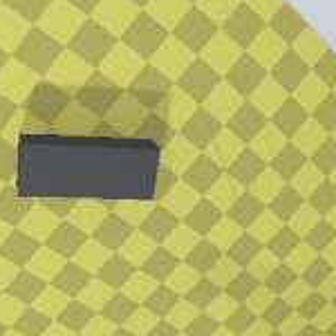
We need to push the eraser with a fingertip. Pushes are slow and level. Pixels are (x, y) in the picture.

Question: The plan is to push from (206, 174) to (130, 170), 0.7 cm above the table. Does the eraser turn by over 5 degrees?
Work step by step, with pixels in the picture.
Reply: In the picture, it goes mostly left.
The center of mass is at (87, 167).
The push's line passes through the center of mass.
Pushing left, through the center of mass, slides it with almost no turn.
Answer: No.
